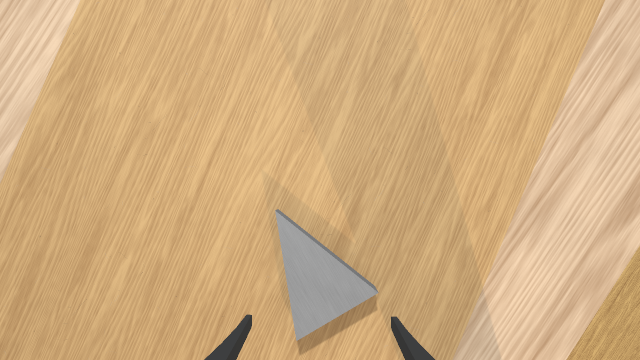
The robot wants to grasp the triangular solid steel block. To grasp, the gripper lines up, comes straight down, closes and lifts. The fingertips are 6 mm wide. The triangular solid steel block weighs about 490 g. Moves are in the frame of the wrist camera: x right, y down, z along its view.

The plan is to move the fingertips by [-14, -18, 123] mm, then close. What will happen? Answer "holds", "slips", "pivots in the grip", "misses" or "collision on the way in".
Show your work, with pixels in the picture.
Open fingertips: [268, 230] and [339, 231]
Their height above the table: 12 mm
Way in: clear.
The fingers overlap it by 4 mm from their tips.
Width at the pads: 21 mm
Once gripped, the pads press on it about 20° from head-on.
Weight: about 490 g
Center of mass: [316, 278], 46 mm horizontally from the middle of where it's gripped
That's more twist than the pads can resist.
Answer: pivots in the grip
